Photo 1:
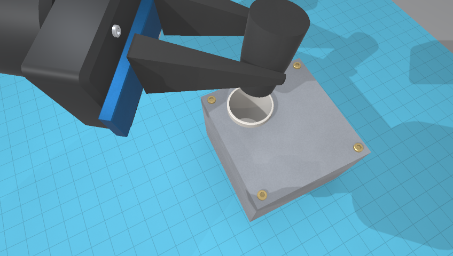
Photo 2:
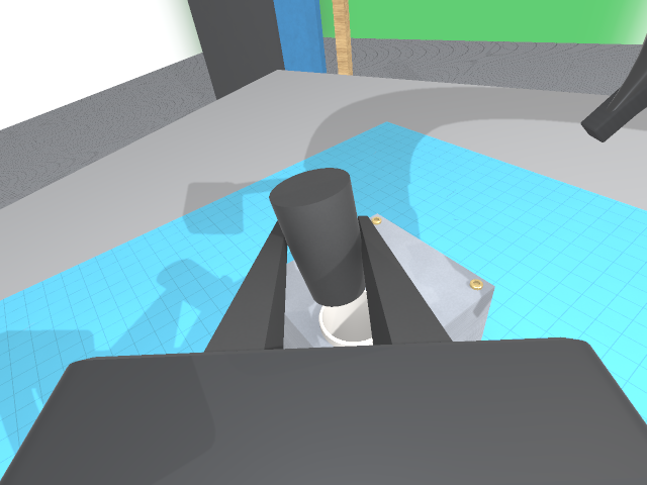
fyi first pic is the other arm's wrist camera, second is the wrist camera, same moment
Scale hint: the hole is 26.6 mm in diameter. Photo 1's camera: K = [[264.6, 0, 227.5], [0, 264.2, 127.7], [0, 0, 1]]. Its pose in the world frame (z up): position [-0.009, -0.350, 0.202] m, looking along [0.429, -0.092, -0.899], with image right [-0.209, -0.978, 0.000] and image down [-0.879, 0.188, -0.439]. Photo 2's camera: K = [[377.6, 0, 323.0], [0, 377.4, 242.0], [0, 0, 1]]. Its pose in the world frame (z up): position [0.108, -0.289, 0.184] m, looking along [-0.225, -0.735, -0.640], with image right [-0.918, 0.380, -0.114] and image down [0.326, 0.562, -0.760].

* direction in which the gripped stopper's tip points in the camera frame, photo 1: [-0.15, 0.53, 0.84]
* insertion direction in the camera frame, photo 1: [0.00, 0.44, 0.90]
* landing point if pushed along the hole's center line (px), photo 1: x=253, y=97
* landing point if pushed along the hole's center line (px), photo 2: x=341, y=312
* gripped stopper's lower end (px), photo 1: x=256, y=82

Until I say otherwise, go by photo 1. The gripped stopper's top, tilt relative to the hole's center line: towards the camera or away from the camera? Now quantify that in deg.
away, 7.4°

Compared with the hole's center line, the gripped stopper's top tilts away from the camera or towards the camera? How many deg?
away, 7.4°
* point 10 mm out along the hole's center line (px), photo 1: x=251, y=94
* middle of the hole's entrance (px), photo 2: x=354, y=314

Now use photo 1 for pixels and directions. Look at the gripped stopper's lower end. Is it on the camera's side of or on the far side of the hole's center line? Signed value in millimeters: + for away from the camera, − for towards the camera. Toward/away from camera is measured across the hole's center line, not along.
5.0
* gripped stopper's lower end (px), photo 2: x=338, y=287

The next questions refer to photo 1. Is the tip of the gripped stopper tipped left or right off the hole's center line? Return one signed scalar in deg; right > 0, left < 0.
-7.4

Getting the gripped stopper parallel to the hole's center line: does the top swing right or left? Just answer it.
left
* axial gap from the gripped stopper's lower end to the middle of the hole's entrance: 15.6 mm
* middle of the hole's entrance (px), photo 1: x=250, y=103
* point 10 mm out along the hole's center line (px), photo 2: x=352, y=298

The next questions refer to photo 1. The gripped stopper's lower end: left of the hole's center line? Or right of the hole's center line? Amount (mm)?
right, 1.4 mm

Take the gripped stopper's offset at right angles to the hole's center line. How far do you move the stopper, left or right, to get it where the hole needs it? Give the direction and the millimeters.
1.4 mm left
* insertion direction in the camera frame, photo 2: [0.11, 0.76, 0.64]
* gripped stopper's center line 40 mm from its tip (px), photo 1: x=277, y=23
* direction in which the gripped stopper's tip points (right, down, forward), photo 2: [0.24, 0.82, 0.52]

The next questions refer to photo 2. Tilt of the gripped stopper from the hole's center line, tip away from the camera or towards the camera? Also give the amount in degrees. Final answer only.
towards, 7.6°

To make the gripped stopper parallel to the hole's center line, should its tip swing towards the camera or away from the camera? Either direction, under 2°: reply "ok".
away
